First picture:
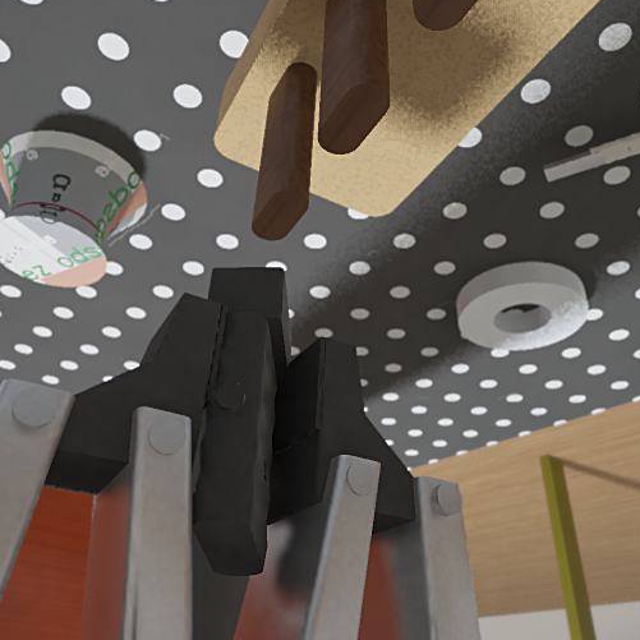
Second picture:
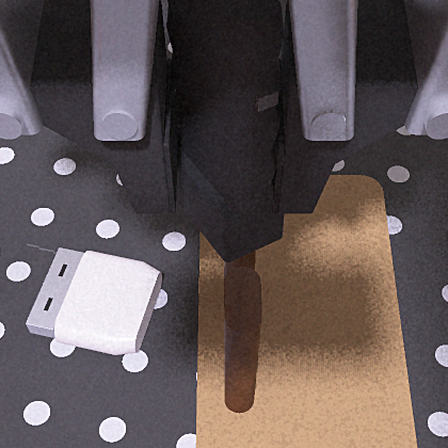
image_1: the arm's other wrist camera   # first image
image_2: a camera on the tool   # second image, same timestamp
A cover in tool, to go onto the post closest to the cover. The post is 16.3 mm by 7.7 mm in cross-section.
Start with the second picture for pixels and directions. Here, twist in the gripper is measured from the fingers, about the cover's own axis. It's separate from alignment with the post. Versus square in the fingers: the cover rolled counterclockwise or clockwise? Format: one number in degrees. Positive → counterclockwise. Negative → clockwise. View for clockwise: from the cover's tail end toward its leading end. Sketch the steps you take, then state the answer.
Across its leading end, its midline runs from (196, 227) to (253, 202)
Square in the fingers, that would run from (192, 215) to (258, 214)
So it's rolled about 31° counterclockwise
=> 31

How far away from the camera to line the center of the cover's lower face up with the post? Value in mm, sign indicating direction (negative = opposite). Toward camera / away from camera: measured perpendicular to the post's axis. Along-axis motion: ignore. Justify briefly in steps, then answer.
The second picture: leading end at (225, 215), post at (242, 298)
The first picture: leading end at (254, 305), post at (279, 216)
Let g be the gap along the axis, d the offset away from the second picture's camera, and s the offset to the right in the second picture
s ≈ -3.7 mm
In the second picture it looks 14.6 mm out along the axis: 0.55 g + 0.84 d + 0.02 s = 14.6
In the first picture it looks 15.6 mm out along the axis: 0.75 g - 0.61 d + 0.26 s = 15.6
Solving: g = 23.7 mm, d = 2.0 mm
=> -2.0

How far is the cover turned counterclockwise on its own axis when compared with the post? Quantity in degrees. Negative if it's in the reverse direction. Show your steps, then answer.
Across its leading end, its midline runs from (196, 227) to (253, 202)
Matched to the post, that would run from (192, 215) to (258, 214)
So it's rolled about 31° counterclockwise
=> 31

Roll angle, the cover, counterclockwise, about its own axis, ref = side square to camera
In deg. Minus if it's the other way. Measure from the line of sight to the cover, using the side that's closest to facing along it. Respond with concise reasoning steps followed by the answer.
Across its leading end, its midline runs from (196, 227) to (253, 202)
Square to the camera, that would run from (192, 215) to (258, 214)
So it's rolled about 30° counterclockwise
=> 30

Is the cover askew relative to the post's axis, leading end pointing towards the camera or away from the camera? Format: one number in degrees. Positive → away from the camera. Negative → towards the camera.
-6
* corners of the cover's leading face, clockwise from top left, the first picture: (211, 266), (284, 265), (292, 339), (228, 340)
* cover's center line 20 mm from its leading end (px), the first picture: (244, 408)
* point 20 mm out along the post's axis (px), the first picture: (270, 300)
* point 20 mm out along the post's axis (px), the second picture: (245, 237)
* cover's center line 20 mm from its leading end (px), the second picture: (223, 118)
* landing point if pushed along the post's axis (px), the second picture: (225, 290)
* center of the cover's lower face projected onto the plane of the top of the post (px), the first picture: (266, 204)
